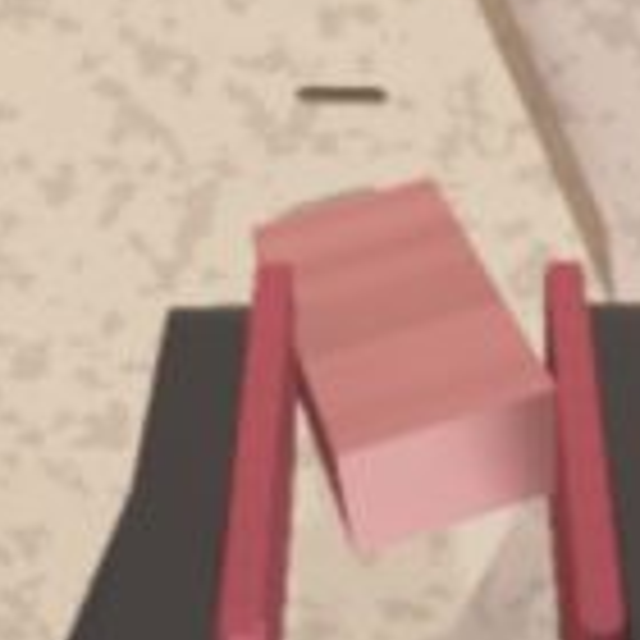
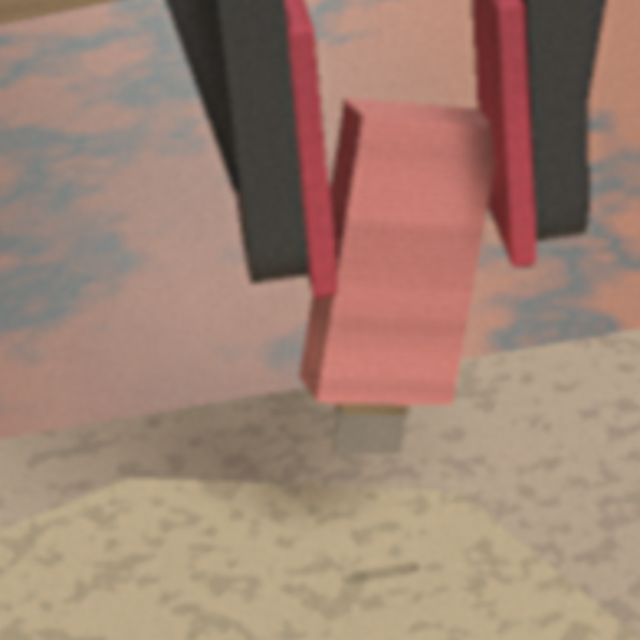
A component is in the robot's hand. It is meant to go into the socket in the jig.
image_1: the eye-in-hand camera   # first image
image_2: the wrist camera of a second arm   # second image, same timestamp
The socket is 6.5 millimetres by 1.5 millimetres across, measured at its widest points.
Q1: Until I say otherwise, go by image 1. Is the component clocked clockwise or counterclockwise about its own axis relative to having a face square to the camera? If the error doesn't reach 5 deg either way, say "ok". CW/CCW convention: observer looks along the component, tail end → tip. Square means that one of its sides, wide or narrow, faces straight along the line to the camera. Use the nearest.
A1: Clockwise
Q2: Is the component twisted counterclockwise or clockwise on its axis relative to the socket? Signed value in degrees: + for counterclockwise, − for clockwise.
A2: +9
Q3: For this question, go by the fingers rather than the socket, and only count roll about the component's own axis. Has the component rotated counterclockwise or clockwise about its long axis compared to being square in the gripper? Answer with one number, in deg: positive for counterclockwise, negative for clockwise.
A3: +9
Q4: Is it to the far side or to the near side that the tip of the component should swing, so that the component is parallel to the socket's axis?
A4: Near side
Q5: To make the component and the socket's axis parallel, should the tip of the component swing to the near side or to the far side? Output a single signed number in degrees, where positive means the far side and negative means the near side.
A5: -11
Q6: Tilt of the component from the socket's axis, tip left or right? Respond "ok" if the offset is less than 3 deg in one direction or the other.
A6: Left
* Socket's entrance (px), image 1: (341, 96)
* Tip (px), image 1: (330, 202)
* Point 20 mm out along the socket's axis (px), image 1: (322, 285)
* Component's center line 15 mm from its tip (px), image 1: (388, 325)
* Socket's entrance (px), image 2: (380, 573)
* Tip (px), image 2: (365, 450)
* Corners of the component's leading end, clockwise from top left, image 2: (328, 447), (397, 448), (401, 454), (332, 453)
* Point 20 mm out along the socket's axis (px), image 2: (355, 369)
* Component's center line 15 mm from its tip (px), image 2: (394, 278)
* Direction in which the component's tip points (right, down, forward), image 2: [-0.18, 0.97, 0.19]
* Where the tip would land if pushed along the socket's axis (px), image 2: (380, 572)
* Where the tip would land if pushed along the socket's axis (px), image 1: (341, 95)
